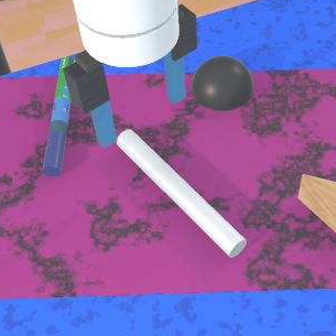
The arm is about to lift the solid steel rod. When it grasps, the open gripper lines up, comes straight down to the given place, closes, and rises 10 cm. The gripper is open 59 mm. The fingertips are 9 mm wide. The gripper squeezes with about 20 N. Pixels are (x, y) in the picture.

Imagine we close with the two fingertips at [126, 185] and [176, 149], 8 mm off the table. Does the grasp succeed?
Yes.
